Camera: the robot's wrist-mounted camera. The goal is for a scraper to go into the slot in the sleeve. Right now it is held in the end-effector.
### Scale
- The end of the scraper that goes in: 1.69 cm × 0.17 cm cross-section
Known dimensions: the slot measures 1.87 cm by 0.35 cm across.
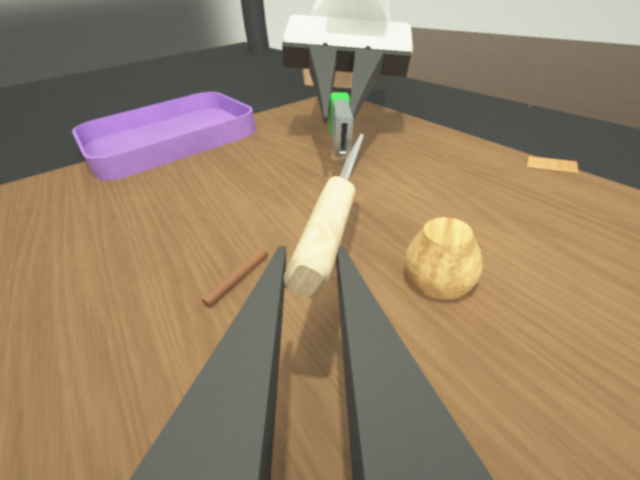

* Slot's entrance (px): [343, 138]
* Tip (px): [357, 141]
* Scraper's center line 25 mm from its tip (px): [350, 158]
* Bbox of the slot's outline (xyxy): [340, 123, 347, 152]
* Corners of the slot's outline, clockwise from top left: [341, 123], [347, 123], [345, 152], [340, 152]
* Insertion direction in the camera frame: [-0.02, -0.61, 0.79]
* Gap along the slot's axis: 11.8 mm
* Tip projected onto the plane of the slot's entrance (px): [355, 134]

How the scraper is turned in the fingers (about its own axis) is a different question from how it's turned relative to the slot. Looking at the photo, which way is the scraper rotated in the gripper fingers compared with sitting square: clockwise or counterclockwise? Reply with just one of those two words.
clockwise

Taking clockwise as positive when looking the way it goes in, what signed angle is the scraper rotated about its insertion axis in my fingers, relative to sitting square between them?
24.3°

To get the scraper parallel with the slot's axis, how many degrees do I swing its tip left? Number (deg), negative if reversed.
+13.4

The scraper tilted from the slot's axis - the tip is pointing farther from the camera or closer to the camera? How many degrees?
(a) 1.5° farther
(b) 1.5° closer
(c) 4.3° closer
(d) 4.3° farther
d

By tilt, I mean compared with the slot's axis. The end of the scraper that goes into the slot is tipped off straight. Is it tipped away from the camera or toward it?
away

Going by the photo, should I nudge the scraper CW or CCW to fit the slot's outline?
Nudge it 24.3° CCW.

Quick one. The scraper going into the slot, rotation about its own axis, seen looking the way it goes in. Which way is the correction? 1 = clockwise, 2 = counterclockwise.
2
